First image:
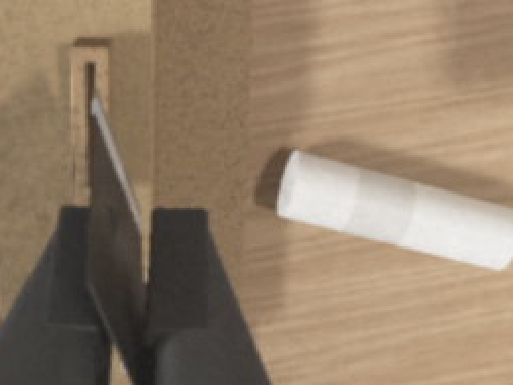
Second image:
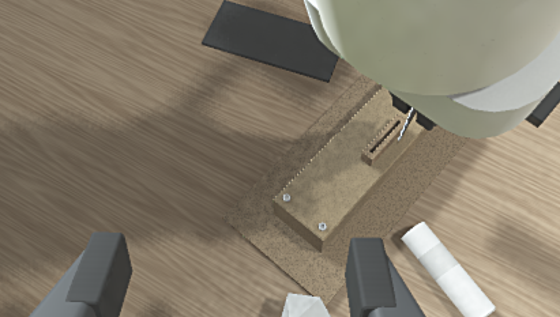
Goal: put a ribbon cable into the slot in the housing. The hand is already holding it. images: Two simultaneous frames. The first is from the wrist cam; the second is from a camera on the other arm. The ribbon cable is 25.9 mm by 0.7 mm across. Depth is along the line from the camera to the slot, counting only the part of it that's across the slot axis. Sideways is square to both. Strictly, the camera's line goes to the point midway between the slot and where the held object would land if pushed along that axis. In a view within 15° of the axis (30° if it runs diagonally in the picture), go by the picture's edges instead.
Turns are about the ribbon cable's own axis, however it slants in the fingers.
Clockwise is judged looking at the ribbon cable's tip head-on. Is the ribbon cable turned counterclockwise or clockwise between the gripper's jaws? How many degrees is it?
17° clockwise
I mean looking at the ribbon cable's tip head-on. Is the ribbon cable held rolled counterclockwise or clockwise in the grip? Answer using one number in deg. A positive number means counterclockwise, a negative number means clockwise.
-17
